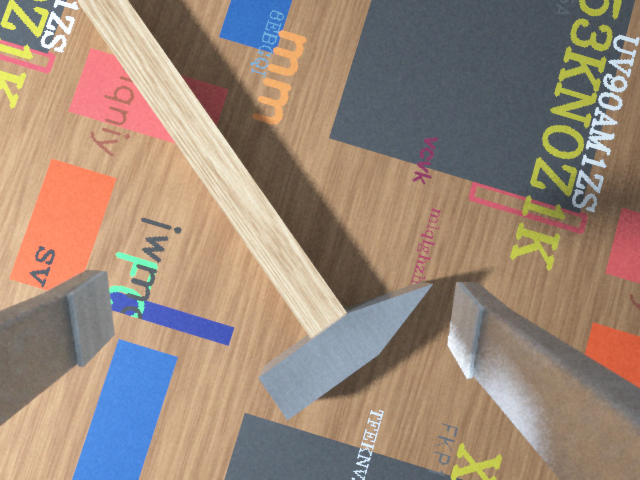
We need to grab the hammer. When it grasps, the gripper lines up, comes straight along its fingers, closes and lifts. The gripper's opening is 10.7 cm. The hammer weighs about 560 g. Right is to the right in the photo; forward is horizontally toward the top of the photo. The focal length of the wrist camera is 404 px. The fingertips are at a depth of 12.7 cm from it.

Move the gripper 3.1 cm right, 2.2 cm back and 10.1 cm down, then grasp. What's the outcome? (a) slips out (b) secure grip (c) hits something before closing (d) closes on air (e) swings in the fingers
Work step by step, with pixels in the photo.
Open fingertips: [256, 326] and [446, 332]
Their height above the table: 1.9 cm
Way in: clear.
The fingers overlap it by 1.3 cm from their tips.
They meet a corner or a slope.
That's too steep for friction to hold.
Answer: a

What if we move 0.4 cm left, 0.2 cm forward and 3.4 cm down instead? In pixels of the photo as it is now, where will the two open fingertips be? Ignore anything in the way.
[145, 289] and [414, 298]

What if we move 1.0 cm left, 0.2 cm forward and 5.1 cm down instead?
[147, 289] and [389, 296]

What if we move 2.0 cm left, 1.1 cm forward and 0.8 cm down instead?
[65, 266] and [383, 276]

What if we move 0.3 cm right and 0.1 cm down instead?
[123, 302] and [459, 313]

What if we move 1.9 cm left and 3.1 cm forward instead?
[53, 205] and [389, 216]

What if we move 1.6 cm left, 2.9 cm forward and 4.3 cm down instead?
[127, 225] and [380, 234]
